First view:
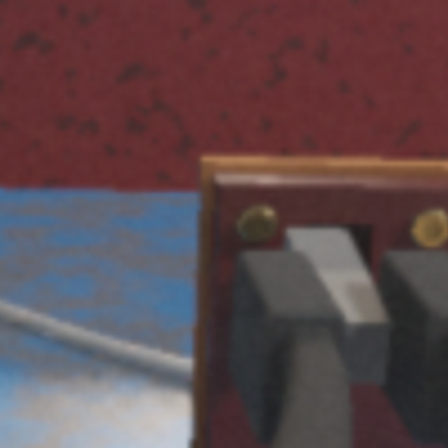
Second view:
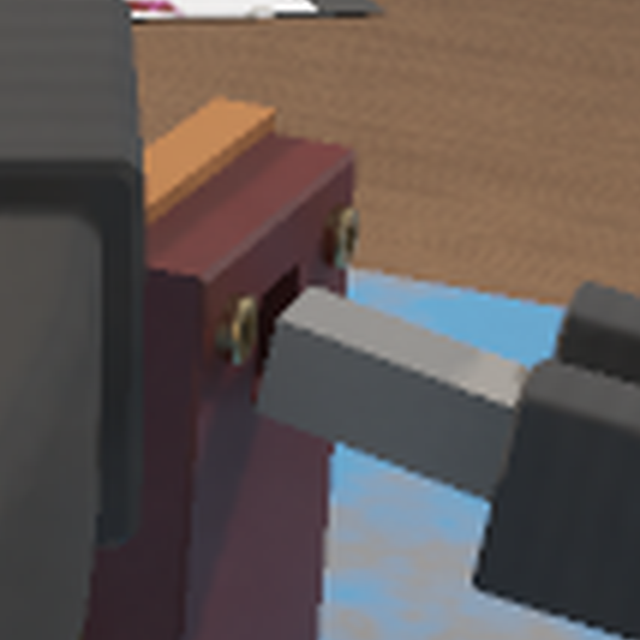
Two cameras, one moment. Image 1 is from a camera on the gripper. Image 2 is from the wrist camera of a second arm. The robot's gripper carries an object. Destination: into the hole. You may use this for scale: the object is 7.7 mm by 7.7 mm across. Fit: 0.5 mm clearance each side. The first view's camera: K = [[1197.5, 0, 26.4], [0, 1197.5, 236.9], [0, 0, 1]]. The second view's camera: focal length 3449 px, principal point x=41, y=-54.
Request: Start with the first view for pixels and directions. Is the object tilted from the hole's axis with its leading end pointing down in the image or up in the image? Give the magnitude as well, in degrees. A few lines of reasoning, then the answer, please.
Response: Leading end at x=313, y=255
20 mm back along its center line: x=340, y=323
If it were straight, that would be at x=340, y=295
The difference has a component of 29.0 px down in the image
At about 8.28 px/mm, that's 29.0 / 8.28 = 3.5 mm
Its tail end leans asin(3.5 / 20) = 10° that way, so its leading end points up in the image
So: 10° up
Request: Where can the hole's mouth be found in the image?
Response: x=337, y=257
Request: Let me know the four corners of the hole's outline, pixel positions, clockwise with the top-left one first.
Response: x=306, y=224, x=373, y=225, x=368, y=289, x=302, y=287
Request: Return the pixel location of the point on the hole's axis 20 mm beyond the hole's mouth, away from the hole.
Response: x=367, y=296
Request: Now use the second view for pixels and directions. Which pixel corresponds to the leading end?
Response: x=283, y=347
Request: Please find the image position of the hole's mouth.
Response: x=276, y=334
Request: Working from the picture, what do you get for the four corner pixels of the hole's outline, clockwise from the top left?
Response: x=260, y=297, x=300, y=261, x=292, y=369, x=252, y=407
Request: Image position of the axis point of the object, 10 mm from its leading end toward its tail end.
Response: x=408, y=395
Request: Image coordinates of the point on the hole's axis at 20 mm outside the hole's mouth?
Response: x=534, y=387
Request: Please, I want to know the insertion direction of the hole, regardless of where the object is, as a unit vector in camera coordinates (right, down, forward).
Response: [-0.91, -0.15, 0.38]
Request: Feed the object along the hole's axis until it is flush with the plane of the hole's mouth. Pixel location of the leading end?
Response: x=260, y=343
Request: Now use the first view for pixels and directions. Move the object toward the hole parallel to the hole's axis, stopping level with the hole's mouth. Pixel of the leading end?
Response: x=311, y=252
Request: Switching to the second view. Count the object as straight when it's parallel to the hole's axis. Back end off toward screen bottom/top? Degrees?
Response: Toward screen bottom, 9°
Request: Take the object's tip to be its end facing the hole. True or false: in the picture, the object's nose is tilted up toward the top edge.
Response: True
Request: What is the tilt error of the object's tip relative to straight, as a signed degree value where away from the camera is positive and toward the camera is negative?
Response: -5°
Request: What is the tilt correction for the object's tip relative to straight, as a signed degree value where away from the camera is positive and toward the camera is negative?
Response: +5°
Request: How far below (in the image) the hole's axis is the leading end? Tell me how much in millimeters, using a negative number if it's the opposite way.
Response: +0.9
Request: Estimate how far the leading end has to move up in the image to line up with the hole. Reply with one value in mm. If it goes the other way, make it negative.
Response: +0.9
